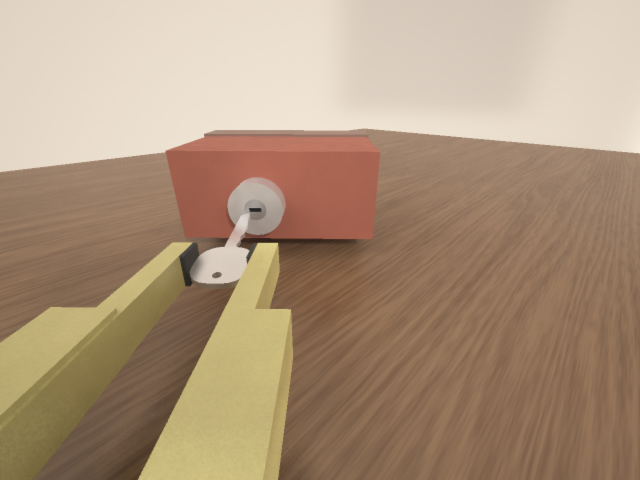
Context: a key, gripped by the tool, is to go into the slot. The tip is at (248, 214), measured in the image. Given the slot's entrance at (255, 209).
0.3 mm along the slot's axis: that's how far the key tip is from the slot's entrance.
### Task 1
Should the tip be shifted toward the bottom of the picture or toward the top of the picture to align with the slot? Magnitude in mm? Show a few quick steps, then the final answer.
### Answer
Tip at (248, 214), slot at (255, 209)
Gap along the axis ≈ 0.3 mm
Pushed straight in, it lands at (248, 214)
Its miss has a component of 4.8 px toward the bottom of the picture
Scale that way ≈ 1.65 px/mm
Offset = 4.8 / 1.65 = 2.9 mm
=> Up, 2.9 mm
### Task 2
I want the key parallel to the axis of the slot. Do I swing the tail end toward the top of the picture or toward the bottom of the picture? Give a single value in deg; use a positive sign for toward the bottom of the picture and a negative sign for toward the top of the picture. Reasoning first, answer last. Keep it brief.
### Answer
Tip at (248, 214)
50 mm back along its center line: (220, 271)
If it were straight, that would be at (219, 259)
The difference has a component of 13.4 px toward the bottom of the picture
At about 2.05 px/mm, that's 13.4 / 2.05 = 6.5 mm
Its tail end leans asin(6.5 / 50) = 7° that way, so its tip points toward the top of the picture
=> -7
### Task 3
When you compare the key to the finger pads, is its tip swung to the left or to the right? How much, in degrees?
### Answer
Right, 1°
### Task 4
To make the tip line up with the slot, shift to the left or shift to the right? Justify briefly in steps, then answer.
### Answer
Tip at (248, 214), slot at (255, 209)
Gap along the axis ≈ 0.3 mm
Pushed straight in, it lands at (248, 214)
Its miss has a component of 7.4 px to the left
Scale that way ≈ 1.75 px/mm
Offset = 7.4 / 1.75 = 4.2 mm
=> Right
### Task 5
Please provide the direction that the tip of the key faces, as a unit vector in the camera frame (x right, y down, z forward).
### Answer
[0.03, -0.56, 0.83]
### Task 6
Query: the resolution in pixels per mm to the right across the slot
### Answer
1.8
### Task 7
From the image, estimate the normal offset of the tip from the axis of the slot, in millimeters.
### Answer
5.1 mm
